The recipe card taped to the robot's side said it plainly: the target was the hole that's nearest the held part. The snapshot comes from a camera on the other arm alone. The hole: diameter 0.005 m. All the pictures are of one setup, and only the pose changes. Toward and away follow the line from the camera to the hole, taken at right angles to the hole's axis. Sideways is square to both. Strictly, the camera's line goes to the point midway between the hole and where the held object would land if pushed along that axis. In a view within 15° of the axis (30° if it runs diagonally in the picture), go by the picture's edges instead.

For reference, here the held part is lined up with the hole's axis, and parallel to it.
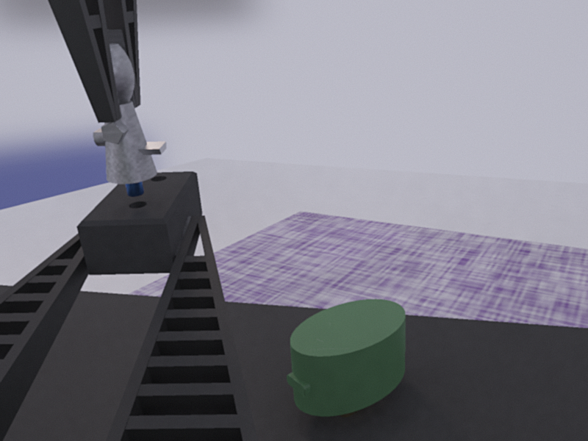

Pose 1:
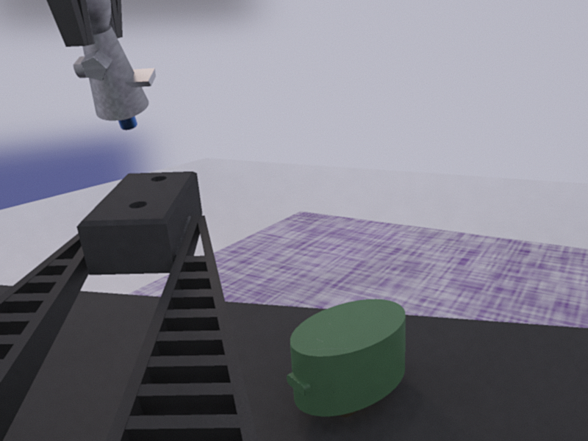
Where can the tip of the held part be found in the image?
(129, 125)
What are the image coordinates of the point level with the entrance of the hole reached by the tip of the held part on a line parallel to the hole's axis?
(144, 204)
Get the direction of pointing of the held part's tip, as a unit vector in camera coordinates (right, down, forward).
[0.07, 0.74, 0.67]

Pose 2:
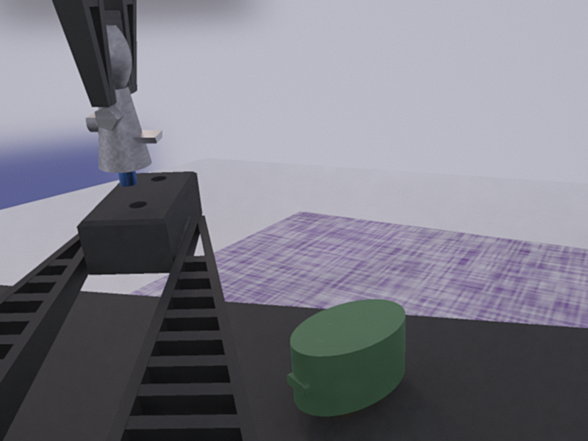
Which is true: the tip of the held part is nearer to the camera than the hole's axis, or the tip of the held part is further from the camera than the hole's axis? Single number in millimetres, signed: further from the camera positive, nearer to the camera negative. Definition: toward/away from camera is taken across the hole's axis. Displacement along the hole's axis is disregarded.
-4
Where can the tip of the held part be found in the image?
(128, 183)
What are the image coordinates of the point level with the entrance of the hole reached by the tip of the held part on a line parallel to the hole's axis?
(134, 210)
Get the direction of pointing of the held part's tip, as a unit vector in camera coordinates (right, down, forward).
[0.00, 0.90, 0.43]
